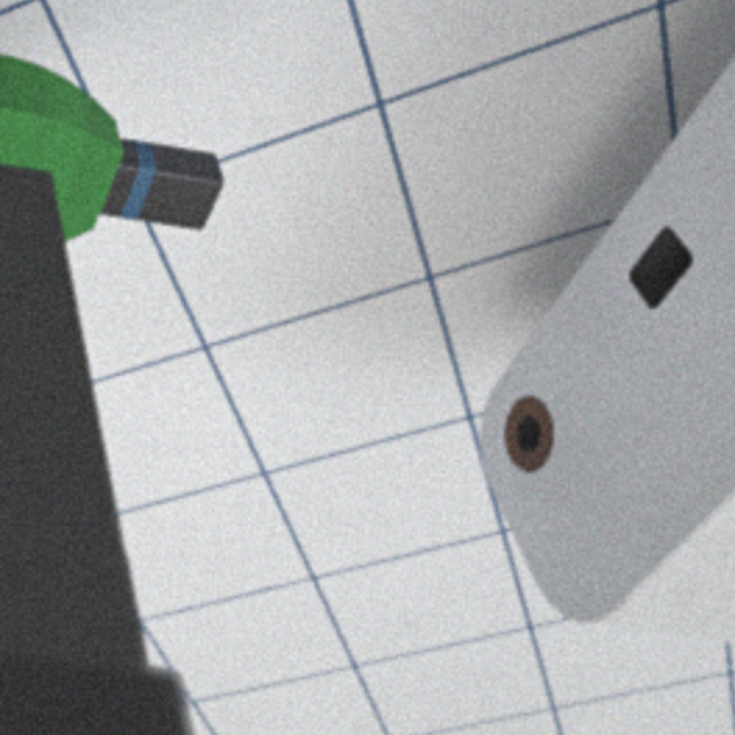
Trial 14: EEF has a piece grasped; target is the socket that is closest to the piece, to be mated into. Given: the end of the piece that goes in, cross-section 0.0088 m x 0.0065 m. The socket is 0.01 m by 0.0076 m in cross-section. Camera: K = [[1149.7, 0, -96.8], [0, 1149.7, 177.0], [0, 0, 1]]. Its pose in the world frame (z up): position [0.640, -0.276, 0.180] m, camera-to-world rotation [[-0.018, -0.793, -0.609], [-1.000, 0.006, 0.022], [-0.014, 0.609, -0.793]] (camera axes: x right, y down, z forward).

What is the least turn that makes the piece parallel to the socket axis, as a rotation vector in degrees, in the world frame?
[0, 0, 0]
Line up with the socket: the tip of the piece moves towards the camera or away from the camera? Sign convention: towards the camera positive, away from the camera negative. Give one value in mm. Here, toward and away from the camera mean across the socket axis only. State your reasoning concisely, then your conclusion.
Tip at [209, 192], socket at [659, 267]
Gap along the axis ≈ 63.6 mm
Pushed straight in, it lands at [659, 263]
Its miss has a component of 0.6 px away from the camera
Scale that way ≈ 5.62 px/mm
Offset = 0.6 / 5.62 = 0.1 mm
Answer: +0.1
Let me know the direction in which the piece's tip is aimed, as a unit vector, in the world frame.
[-0.20, -0.98, 0.00]
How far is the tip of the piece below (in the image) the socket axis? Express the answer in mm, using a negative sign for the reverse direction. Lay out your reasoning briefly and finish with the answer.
Tip at [209, 192], socket at [659, 267]
Gap along the axis ≈ 63.6 mm
Pushed straight in, it lands at [659, 263]
Its miss has a component of 4.1 px up in the image
Scale that way ≈ 7.41 px/mm
Offset = 4.1 / 7.41 = 0.6 mm
Answer: -0.6
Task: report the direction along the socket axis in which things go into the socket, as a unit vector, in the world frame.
[-0.20, -0.98, 0.00]
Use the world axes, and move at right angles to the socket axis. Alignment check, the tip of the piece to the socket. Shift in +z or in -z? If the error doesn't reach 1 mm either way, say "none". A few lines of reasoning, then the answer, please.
Move down in the image ≈ 0.5 mm, along [-0.80, 0.16, 0.58]
Move away from the camera ≈ -0.1 mm, along [-0.57, 0.12, -0.81]
z: 0.5 × 0.58 + -0.1 × -0.81 = 0.4 mm
Answer: none
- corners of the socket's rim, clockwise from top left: [666, 221], [697, 259], [652, 313], [625, 275]
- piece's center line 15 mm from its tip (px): [97, 174]
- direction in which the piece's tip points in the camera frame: [0.98, 0.15, 0.10]
